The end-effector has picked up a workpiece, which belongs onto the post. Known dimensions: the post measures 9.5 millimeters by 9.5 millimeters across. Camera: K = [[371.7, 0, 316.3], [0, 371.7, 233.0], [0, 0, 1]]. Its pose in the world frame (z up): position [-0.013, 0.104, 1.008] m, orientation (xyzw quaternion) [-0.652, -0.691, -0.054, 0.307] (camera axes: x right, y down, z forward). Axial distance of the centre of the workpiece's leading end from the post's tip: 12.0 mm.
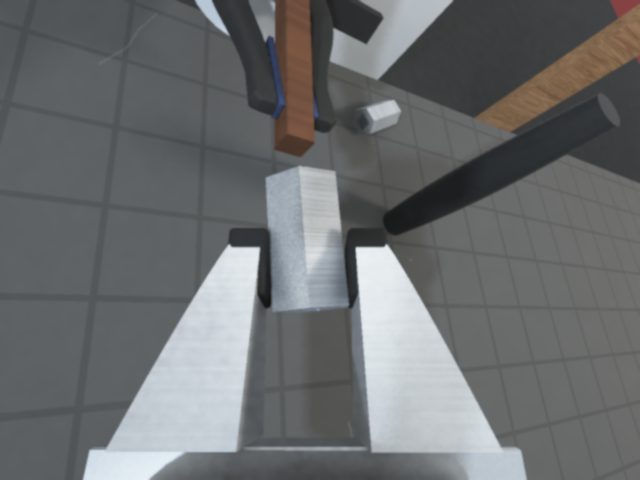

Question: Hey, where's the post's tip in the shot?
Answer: (294, 146)

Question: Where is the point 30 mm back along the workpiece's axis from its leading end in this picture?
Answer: (309, 283)

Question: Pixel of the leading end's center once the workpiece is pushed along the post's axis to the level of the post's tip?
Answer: (300, 146)

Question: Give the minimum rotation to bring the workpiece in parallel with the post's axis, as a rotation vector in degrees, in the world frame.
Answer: [0, -4, -5]

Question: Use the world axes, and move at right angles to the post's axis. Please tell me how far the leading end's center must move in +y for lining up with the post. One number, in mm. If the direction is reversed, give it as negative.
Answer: -1.9

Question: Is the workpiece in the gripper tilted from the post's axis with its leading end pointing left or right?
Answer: left

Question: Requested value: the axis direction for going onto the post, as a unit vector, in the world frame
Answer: [-1.00, 0.00, 0.01]

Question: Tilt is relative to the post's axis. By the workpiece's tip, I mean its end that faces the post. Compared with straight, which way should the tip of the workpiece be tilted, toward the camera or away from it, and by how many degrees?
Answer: Away from the camera, 5.7°

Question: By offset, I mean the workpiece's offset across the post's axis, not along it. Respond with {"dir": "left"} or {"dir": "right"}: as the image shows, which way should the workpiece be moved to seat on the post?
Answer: {"dir": "left"}

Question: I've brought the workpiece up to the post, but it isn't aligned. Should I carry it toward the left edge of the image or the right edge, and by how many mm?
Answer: The left edge, 2.0 mm
